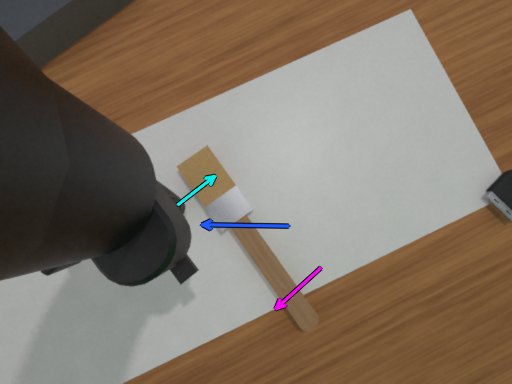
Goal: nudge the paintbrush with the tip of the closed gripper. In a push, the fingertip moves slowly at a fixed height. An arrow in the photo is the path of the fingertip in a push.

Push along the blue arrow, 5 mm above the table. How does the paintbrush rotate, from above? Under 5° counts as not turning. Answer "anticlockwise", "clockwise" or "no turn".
no turn
